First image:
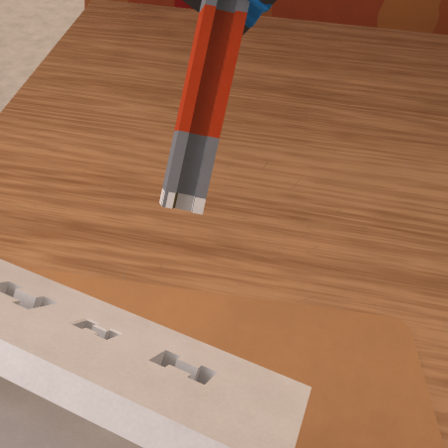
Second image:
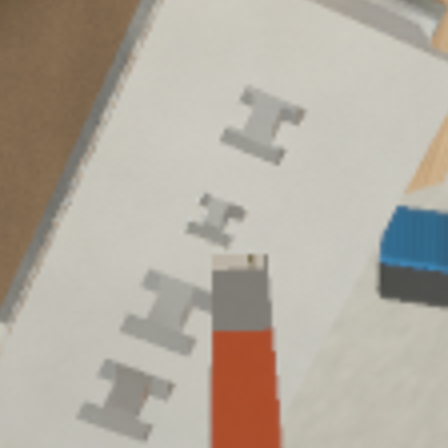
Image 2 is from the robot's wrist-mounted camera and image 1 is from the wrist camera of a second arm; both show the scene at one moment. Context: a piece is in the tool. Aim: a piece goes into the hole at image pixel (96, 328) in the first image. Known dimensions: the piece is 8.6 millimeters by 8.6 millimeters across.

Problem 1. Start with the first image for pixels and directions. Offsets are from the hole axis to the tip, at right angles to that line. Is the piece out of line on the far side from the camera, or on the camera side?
On the camera side, 3.7 mm.
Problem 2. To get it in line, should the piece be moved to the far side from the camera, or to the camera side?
To the far side from the camera, 3.7 mm.
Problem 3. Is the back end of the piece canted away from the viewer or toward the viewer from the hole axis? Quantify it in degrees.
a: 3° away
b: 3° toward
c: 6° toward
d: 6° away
b
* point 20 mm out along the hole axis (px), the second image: [211, 283]
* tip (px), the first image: [180, 208]
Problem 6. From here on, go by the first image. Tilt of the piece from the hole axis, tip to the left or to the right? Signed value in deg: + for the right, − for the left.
6
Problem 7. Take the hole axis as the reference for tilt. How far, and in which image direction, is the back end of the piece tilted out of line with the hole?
6° to the left
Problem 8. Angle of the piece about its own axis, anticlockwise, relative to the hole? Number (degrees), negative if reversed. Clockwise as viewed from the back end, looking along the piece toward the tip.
23
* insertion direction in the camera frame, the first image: [-0.30, 0.95, 0.13]
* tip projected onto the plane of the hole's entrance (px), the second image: [240, 178]
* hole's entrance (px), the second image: [215, 221]
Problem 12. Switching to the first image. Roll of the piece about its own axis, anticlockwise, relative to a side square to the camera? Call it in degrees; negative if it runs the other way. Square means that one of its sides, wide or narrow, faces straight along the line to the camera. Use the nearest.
7
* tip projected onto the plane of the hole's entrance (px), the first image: [135, 346]
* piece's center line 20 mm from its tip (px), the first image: [200, 116]
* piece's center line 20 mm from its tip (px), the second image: [242, 376]
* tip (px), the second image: [239, 277]
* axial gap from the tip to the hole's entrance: 32.2 mm
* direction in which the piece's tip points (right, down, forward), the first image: [-0.19, 0.97, 0.16]
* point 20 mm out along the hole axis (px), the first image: [122, 246]
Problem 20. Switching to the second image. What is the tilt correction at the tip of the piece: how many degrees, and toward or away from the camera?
6° away from the camera
